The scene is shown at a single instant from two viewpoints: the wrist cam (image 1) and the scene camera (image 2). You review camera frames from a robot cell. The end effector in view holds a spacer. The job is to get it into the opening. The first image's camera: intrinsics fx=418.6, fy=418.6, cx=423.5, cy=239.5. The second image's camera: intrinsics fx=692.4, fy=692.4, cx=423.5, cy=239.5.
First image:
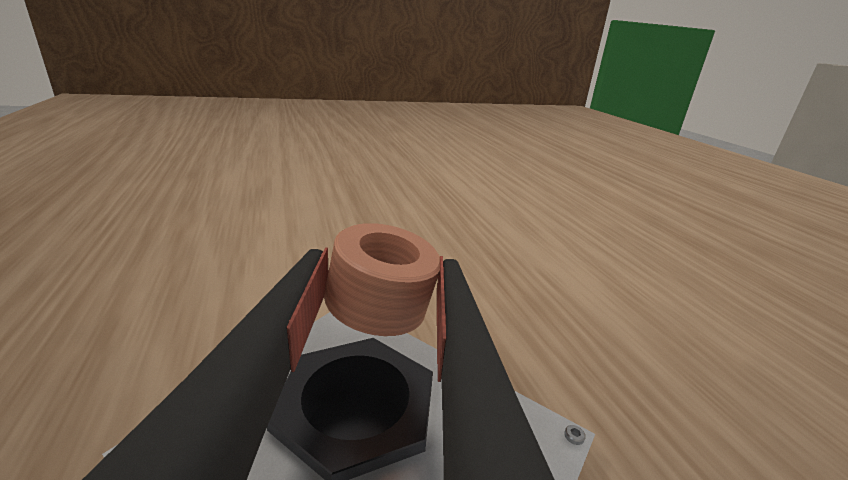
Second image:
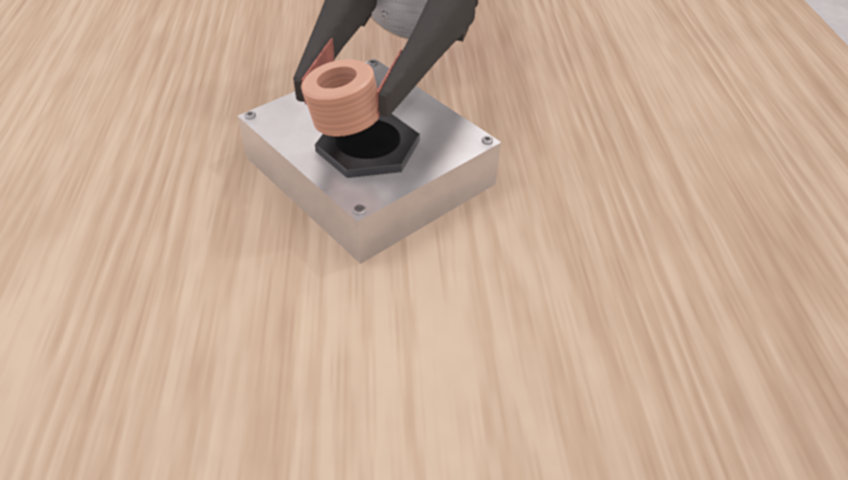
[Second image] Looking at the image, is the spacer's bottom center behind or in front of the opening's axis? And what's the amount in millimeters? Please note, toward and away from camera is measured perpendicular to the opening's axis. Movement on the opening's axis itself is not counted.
14.6 mm in front
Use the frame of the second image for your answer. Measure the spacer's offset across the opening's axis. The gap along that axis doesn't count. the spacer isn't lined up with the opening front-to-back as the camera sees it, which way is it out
forward, toward the camera
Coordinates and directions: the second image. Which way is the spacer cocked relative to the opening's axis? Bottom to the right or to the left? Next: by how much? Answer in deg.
10 deg right
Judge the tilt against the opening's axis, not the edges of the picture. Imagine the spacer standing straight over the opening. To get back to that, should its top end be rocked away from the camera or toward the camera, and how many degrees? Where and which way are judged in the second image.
Toward the camera, 3 degrees.
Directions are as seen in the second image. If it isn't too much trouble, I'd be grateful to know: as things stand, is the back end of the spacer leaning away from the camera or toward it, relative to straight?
Away
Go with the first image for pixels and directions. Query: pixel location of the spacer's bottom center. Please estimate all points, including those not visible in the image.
(376, 301)
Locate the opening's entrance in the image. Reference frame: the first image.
(356, 393)
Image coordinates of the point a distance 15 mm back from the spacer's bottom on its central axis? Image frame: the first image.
(385, 265)
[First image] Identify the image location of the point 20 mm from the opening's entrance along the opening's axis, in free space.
(356, 348)
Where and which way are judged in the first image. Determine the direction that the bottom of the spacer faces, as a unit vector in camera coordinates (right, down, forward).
[-0.26, 0.86, 0.43]
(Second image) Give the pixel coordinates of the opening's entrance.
(367, 138)
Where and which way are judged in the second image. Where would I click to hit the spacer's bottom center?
(347, 115)
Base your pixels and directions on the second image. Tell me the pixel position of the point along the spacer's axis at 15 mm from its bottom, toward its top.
(340, 89)
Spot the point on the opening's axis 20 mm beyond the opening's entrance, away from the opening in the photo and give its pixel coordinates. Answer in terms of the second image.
(366, 108)
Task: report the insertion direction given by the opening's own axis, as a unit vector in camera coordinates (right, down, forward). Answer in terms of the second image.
[-0.02, 0.70, 0.71]
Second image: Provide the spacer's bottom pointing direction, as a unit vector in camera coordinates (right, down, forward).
[0.17, 0.72, 0.68]
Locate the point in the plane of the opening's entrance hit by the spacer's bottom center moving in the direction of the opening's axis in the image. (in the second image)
(350, 155)
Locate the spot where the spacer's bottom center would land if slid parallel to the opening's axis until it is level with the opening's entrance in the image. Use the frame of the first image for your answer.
(374, 358)
